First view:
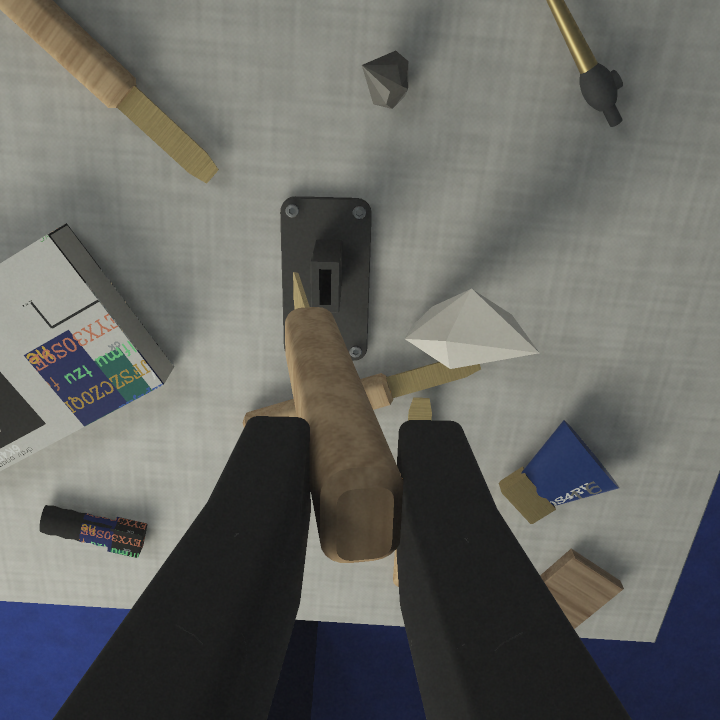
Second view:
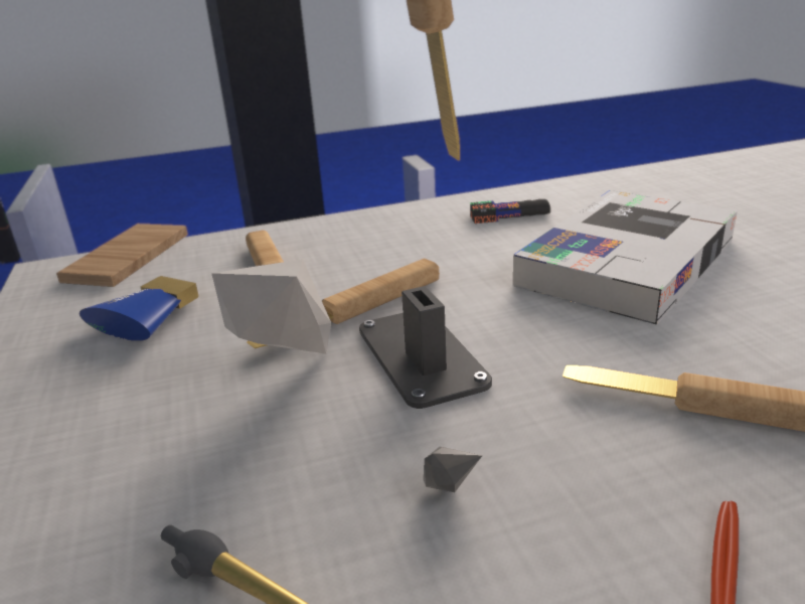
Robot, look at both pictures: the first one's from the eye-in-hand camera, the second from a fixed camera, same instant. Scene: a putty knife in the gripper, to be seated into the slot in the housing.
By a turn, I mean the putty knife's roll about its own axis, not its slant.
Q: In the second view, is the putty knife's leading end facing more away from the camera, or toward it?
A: away
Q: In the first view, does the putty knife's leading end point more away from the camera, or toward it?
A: away
